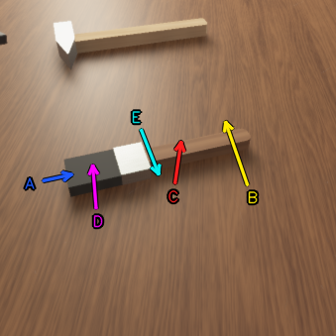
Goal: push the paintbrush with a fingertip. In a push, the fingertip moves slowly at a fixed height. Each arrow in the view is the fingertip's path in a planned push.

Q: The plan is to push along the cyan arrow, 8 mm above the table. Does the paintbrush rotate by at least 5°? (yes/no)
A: yes
